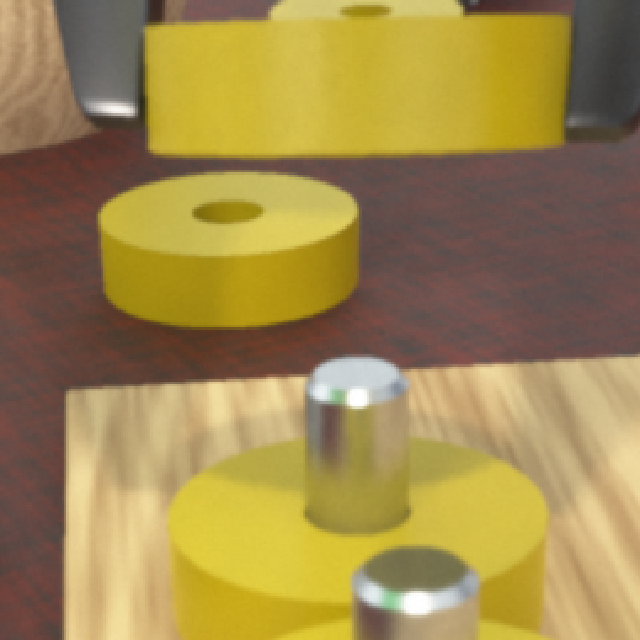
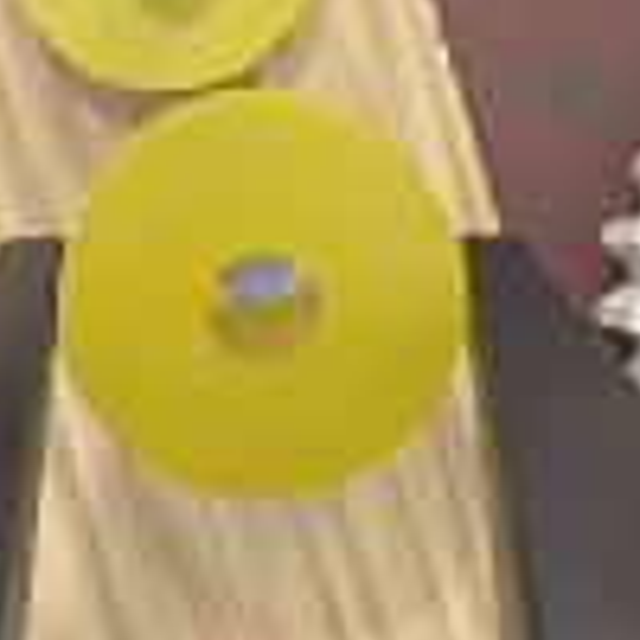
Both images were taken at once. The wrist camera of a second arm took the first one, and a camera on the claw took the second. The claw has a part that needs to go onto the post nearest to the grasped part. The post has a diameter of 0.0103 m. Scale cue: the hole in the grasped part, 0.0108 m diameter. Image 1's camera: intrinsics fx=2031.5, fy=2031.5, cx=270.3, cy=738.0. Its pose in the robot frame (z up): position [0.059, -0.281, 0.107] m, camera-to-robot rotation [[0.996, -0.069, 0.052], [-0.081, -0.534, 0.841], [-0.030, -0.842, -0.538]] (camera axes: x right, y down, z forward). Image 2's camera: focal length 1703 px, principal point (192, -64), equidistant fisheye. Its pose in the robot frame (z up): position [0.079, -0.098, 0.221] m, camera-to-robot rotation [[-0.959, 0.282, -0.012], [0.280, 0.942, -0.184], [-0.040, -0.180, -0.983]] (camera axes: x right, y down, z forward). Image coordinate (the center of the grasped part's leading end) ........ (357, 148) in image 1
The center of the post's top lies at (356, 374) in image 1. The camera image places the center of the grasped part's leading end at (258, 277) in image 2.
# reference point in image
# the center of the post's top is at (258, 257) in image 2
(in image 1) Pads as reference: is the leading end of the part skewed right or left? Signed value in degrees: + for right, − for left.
2
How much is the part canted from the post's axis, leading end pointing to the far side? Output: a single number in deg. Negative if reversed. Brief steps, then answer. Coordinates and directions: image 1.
If it were straight, the part would be seen about 74° from end-on
It's seen about 88° from end-on
Its rear end leans 88 - 74 = 14° to the far side, so its leading end points to the near side
Answer: -14
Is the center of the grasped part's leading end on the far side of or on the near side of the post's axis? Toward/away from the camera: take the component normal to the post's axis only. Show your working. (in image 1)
Leading end at (357, 148), post at (356, 374)
Gap along the axis ≈ 21.4 mm
Pushed straight on, it lands at (359, 366)
Its miss has a component of 7.4 px to the far side
Scale that way ≈ 3.97 px/mm
Offset = 7.4 / 3.97 = 1.9 mm
Answer: Far side
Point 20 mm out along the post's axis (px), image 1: (354, 169)
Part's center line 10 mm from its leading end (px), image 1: (356, 33)
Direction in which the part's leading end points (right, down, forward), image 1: [0.02, 0.95, 0.31]
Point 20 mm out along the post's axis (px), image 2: (258, 258)
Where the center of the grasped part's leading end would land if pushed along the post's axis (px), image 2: (258, 273)
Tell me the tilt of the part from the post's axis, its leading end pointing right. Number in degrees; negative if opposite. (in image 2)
-2
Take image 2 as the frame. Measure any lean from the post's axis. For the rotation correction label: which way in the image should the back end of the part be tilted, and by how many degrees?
Left, 2°
